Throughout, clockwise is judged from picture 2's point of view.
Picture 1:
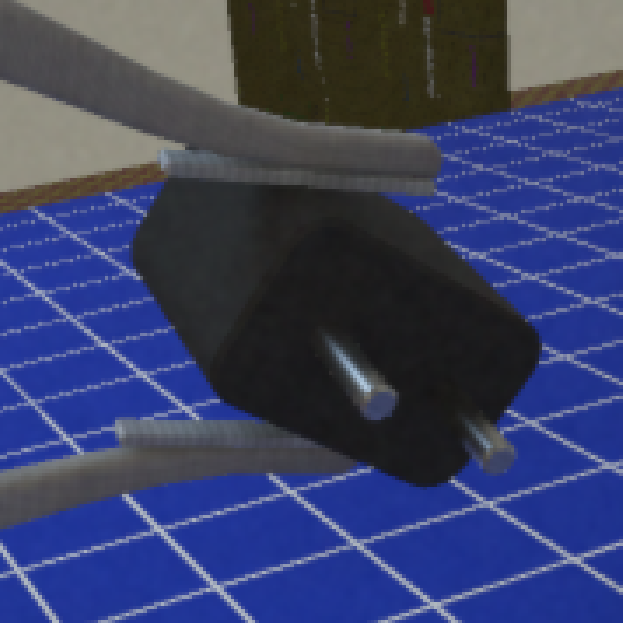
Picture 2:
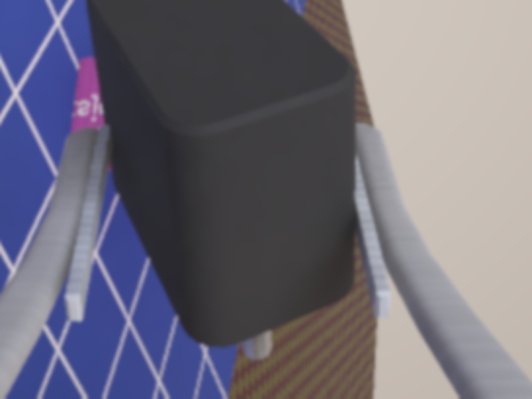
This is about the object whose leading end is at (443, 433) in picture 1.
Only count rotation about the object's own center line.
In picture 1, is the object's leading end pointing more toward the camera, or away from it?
Toward
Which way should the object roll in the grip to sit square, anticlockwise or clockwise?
Clockwise
